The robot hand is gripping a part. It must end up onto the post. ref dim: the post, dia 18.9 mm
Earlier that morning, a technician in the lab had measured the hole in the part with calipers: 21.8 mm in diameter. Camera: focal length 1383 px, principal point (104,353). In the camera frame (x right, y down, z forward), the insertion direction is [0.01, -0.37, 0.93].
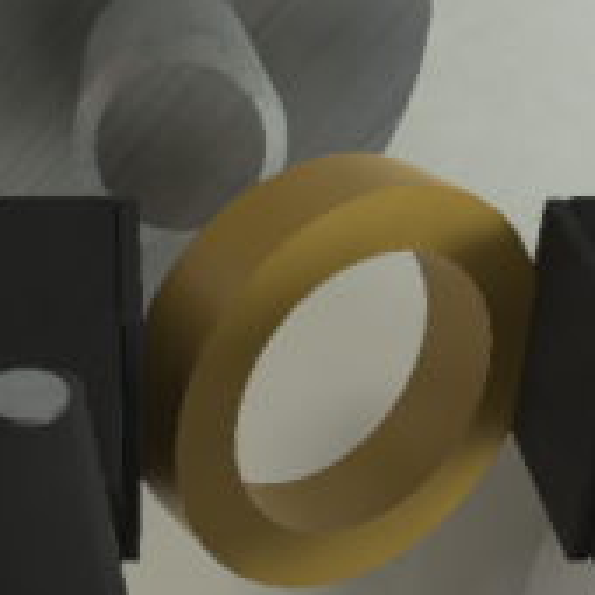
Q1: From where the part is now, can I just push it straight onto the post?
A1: No. Tilt the part's tail end 25.6° to the left and 14.1° nearer to the camera, pivoting on its leading end. Move the part 5.7 mm to the left and 11.8 mm nearer to the camera. Then slide it straight on.
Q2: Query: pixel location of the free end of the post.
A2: (180,148)
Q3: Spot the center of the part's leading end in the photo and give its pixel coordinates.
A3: (308,354)
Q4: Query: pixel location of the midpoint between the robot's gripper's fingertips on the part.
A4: (330,311)
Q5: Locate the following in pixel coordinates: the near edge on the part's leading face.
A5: (286,165)
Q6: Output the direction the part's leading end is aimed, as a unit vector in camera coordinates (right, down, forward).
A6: [-0.46, -0.42, 0.78]
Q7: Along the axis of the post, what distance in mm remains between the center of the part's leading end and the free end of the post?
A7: Unclear when looking along the axis: probably 14 to 27 mm. A look from the side would help.
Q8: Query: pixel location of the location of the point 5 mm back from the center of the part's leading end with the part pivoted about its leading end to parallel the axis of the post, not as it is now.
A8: (317,380)
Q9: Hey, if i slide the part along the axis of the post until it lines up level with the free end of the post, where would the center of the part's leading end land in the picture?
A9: (276,256)
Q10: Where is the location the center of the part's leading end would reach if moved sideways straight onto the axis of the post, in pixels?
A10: (193,226)
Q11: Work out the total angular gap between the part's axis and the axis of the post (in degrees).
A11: 29.0
